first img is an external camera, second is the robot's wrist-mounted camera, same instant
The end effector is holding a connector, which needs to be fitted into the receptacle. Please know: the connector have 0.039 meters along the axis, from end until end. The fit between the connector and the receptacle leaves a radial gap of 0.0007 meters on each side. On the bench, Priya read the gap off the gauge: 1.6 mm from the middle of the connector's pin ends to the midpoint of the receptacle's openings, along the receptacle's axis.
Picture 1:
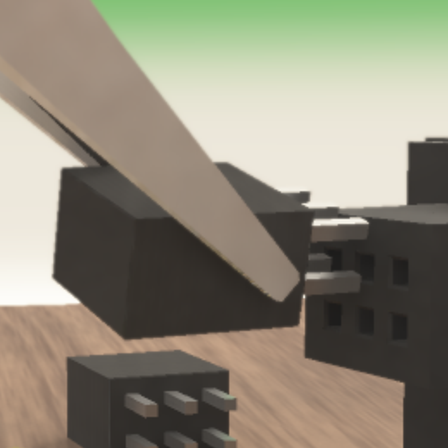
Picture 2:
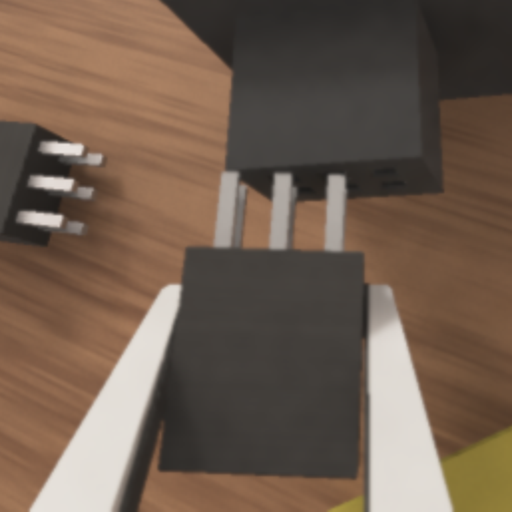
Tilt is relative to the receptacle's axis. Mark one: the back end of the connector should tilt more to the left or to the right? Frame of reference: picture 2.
right
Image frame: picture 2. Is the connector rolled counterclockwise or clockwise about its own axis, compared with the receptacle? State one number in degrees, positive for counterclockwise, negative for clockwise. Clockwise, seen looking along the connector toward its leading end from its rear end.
-13
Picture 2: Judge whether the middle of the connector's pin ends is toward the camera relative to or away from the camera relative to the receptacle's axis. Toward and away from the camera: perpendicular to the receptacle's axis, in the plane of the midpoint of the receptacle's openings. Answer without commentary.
toward
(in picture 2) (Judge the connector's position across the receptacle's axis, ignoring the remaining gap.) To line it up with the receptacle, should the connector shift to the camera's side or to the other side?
the other side
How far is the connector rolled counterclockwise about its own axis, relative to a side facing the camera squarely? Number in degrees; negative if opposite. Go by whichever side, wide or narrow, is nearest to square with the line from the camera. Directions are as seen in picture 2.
+7
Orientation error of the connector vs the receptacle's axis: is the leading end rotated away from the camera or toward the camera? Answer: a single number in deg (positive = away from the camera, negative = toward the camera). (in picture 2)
-1
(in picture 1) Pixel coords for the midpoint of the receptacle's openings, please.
(364, 295)
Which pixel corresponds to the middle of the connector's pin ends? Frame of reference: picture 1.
(330, 237)
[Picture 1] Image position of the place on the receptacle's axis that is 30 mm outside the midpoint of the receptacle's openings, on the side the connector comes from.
(185, 309)
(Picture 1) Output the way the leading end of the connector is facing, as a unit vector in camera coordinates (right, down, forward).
[0.90, -0.06, 0.42]
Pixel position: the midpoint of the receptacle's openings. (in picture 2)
(340, 182)
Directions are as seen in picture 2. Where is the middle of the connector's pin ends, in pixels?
(286, 182)
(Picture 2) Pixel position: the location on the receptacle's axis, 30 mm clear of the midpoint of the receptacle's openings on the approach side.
(338, 383)
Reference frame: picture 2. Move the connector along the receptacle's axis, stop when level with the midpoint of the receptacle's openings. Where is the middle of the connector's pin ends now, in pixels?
(287, 172)
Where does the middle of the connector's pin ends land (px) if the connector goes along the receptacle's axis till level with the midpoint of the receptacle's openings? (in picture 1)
(339, 237)
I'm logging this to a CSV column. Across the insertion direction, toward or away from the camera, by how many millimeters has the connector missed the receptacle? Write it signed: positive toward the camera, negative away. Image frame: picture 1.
-5.3
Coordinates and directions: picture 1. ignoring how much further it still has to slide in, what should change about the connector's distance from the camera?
make it closer
